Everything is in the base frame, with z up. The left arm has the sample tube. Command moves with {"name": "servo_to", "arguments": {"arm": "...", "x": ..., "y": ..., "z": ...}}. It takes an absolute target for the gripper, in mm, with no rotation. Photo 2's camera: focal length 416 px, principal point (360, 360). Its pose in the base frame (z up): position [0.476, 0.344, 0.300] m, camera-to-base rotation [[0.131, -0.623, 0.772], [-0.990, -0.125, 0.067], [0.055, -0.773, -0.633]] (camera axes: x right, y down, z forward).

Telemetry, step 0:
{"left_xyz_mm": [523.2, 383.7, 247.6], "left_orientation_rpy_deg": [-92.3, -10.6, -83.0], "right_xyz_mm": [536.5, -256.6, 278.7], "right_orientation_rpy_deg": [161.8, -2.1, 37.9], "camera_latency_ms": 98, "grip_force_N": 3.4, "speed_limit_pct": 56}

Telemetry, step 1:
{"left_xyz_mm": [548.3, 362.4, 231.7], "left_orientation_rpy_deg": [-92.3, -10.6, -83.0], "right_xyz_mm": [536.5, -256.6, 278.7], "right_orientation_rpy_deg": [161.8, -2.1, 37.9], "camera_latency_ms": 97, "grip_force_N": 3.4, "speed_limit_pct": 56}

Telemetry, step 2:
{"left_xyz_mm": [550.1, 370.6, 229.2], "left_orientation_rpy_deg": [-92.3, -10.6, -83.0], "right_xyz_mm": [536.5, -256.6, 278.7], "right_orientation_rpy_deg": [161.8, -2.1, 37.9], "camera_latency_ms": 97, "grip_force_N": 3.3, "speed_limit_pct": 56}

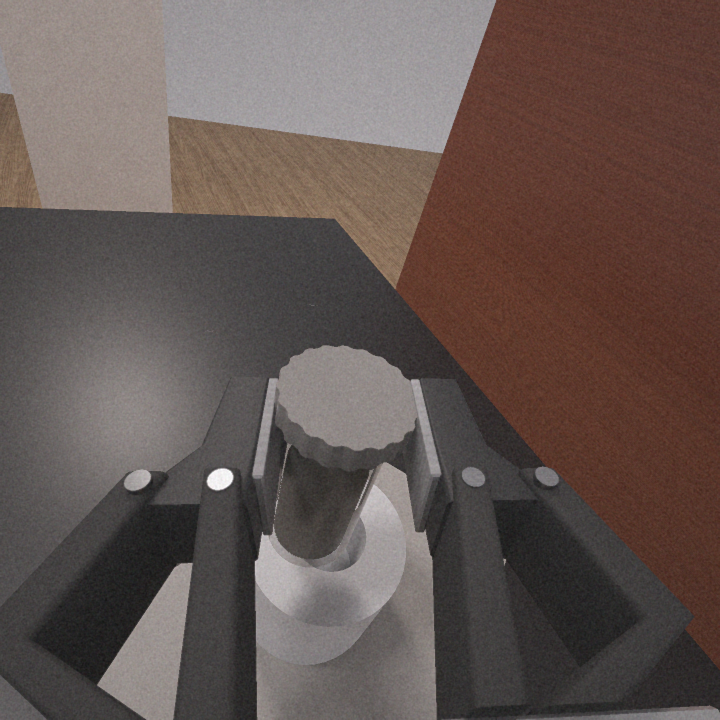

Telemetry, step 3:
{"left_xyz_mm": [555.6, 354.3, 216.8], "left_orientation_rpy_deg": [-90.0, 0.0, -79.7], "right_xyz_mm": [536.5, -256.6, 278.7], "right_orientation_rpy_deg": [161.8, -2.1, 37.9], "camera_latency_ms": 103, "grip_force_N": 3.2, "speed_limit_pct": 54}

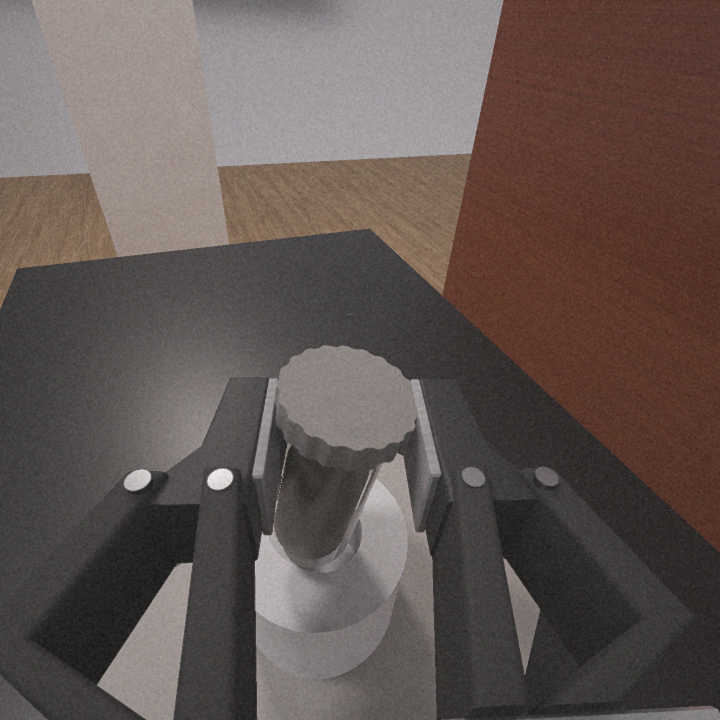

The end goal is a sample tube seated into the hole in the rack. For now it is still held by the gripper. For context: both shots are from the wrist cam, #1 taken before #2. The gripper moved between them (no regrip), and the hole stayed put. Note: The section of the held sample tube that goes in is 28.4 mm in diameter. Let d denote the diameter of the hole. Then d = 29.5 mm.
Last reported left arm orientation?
[-90.0, 0.0, -79.7]
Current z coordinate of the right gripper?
278.7
